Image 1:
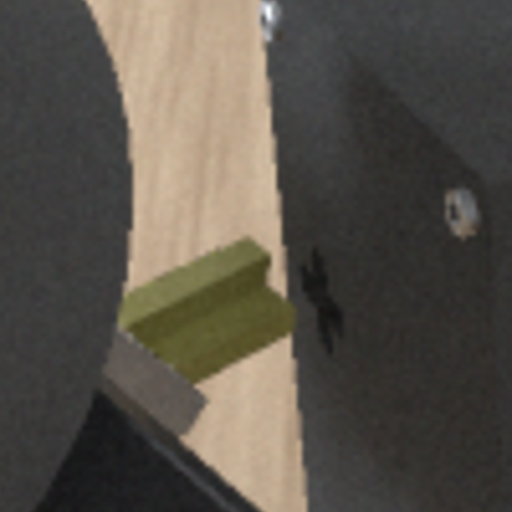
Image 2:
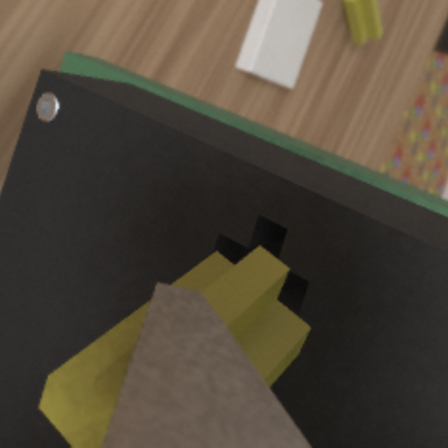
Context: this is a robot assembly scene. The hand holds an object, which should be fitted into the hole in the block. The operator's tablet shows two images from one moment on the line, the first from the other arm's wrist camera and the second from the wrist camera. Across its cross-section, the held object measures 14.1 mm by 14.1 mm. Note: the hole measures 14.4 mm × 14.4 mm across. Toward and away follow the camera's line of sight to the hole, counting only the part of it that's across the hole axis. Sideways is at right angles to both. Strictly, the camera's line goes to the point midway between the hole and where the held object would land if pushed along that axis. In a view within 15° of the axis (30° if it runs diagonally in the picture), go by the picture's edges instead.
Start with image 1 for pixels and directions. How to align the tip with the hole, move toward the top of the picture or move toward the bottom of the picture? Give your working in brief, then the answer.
Tip at [256, 289], hole at [322, 301]
Gap along the axis ≈ 8.5 mm
Pushed straight in, it lands at [320, 272]
Its miss has a component of 28.8 px toward the top of the picture
Scale that way ≈ 8.06 px/mm
Offset = 28.8 / 8.06 = 3.6 mm
=> down
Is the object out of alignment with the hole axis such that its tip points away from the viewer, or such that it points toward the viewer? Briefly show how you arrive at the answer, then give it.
If it were straight, the object would be seen about 75° from end-on
It's seen about 59° from end-on
Its tail end leans 75 - 59 = 16° toward the viewer, so its tip points away from the viewer
=> away
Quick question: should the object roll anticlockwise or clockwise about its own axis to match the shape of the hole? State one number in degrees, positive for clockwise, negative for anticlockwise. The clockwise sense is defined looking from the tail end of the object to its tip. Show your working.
Across its tip, its midline runs from [219, 260] to [294, 319]
Matched to the hole, that would run from [219, 270] to [293, 310]
So it's rolled about 12° clockwise
=> -12
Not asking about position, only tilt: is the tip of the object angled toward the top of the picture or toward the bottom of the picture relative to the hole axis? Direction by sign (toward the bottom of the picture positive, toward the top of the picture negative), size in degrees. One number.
-10
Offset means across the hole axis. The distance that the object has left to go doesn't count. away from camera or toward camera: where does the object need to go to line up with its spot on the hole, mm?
away from camera, 2.6 mm
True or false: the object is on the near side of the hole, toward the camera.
True
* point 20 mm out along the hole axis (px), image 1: [170, 344]
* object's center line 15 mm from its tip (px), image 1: [159, 339]
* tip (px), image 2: [256, 300]
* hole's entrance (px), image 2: [257, 272]
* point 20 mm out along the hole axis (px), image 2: [178, 294]
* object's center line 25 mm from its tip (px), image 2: [118, 426]
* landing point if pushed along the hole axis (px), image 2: [284, 290]
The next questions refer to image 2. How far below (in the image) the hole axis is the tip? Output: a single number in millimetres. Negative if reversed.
3.1
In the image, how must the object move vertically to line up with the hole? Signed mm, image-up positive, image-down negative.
+3.1 mm
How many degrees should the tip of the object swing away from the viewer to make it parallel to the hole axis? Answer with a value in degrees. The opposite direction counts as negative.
13
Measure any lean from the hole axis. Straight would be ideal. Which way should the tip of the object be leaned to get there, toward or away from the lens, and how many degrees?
Away from the lens, 13°
